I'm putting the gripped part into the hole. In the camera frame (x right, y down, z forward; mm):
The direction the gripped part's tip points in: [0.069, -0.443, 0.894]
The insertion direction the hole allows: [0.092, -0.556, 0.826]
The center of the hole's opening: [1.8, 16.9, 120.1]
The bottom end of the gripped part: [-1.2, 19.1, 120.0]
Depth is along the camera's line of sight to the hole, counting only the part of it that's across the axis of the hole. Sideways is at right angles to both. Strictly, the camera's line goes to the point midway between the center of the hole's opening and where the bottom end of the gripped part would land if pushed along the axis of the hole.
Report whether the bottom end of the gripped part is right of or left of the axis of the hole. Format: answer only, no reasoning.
left

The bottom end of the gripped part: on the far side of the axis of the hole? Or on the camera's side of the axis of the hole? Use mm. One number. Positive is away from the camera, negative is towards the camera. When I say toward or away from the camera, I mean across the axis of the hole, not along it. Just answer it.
2.0

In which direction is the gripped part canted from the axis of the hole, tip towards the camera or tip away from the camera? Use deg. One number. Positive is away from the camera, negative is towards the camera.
8

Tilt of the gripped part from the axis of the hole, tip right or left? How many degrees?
left, 1°
